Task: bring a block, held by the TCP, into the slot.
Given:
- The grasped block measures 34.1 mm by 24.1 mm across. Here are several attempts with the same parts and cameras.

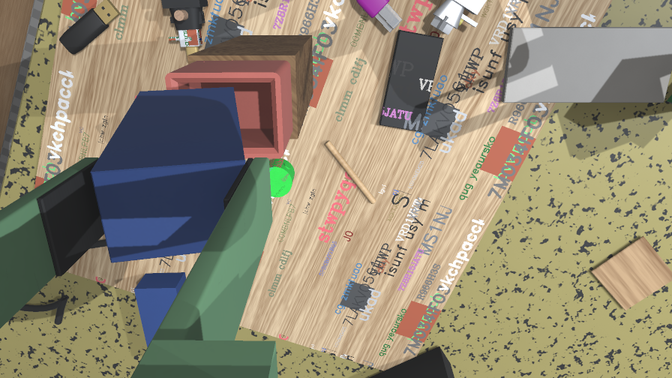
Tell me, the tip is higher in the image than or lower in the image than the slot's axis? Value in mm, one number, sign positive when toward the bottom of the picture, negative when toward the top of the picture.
0
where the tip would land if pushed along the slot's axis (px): [196, 115]
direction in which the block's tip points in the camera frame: [-0.22, -0.40, 0.89]

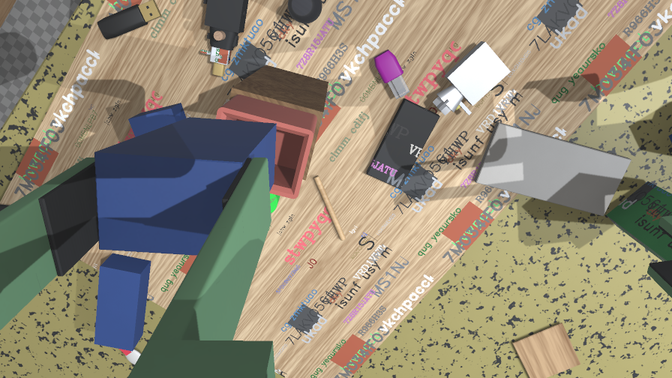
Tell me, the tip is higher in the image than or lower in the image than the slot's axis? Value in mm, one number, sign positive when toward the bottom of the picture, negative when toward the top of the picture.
-10
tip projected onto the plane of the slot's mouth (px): [246, 132]
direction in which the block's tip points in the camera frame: [-0.02, -0.25, 0.97]

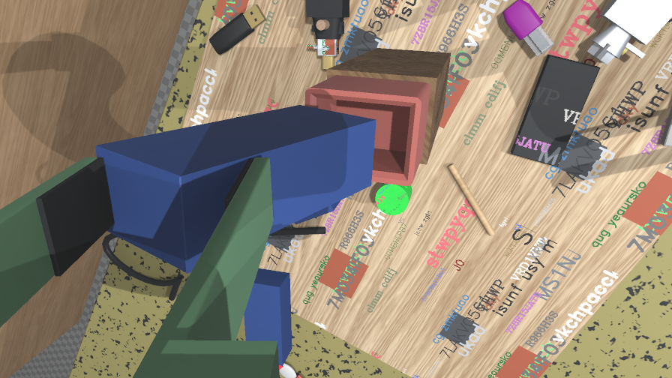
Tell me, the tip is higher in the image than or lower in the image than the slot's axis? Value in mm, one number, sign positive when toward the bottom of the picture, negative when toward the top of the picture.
0
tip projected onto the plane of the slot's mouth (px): [343, 135]
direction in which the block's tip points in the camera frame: [0.59, -0.26, 0.76]

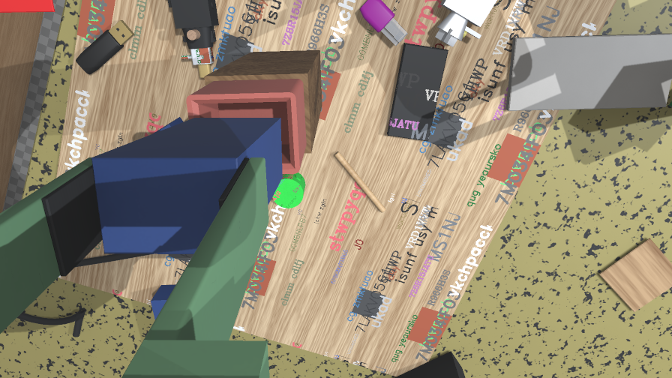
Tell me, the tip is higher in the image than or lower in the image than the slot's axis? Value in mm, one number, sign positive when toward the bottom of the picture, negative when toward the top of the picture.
2
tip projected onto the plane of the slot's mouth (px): [244, 140]
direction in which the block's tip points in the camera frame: [0.02, -0.26, 0.97]

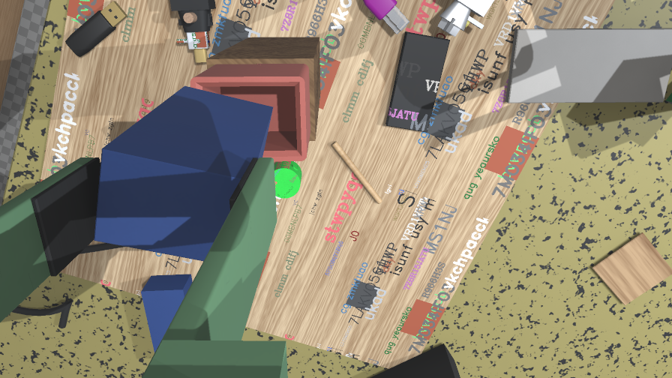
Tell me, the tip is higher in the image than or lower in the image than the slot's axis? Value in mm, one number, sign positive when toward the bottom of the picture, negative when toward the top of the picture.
1
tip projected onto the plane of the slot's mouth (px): [227, 122]
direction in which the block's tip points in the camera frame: [-0.06, -0.38, 0.93]
